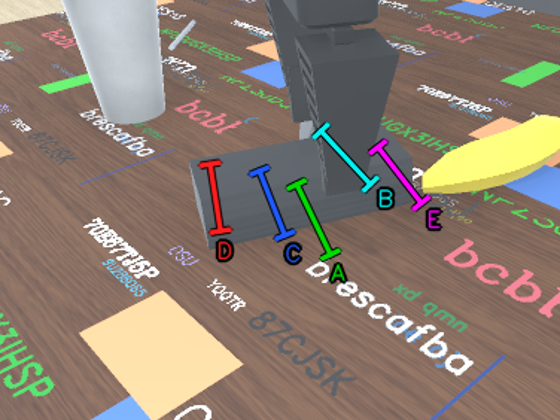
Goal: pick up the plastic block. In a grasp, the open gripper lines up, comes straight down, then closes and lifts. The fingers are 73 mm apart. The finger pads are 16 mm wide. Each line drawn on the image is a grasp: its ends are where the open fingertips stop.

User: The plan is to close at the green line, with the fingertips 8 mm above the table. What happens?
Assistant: A finger hits the plastic block on the way in.
